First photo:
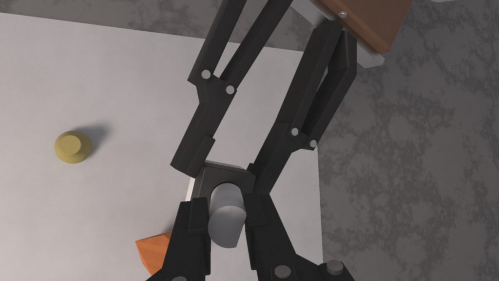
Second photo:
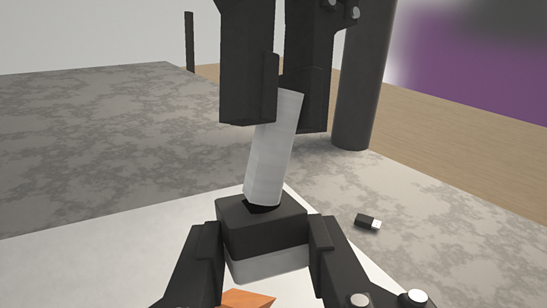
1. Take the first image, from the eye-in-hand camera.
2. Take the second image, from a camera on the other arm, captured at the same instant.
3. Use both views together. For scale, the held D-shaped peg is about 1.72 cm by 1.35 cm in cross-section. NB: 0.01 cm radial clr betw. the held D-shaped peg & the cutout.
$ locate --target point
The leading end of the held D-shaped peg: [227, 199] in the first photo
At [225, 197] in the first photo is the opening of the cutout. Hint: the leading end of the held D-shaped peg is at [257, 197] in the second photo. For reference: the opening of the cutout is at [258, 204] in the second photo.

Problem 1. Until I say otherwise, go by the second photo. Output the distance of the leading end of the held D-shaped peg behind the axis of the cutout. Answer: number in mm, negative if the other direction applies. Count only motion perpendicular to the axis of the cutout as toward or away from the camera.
0.1
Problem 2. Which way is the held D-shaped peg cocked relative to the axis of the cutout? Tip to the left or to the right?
Left
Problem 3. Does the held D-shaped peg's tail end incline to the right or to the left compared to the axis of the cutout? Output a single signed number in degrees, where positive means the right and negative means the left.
17
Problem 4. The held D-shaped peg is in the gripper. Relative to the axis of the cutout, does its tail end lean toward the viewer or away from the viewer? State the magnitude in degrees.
Away, 6°
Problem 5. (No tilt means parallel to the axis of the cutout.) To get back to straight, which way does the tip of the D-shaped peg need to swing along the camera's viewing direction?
Away from the camera
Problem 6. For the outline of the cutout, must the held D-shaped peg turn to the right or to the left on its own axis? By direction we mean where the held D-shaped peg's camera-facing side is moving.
Right
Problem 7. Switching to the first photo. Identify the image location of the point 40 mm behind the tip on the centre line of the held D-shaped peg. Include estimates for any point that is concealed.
[229, 225]
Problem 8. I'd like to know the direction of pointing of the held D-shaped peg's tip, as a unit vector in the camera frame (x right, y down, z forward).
[-0.09, -0.09, 0.99]
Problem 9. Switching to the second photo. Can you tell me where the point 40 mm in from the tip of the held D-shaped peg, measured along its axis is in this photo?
[280, 94]
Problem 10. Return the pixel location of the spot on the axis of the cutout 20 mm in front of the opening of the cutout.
[253, 154]
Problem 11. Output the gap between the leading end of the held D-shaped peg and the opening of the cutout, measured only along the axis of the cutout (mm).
2.8 mm
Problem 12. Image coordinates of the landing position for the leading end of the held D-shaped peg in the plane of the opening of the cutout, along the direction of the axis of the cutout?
[258, 204]
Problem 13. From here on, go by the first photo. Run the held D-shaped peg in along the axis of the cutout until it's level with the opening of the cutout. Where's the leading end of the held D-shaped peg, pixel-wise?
[225, 197]
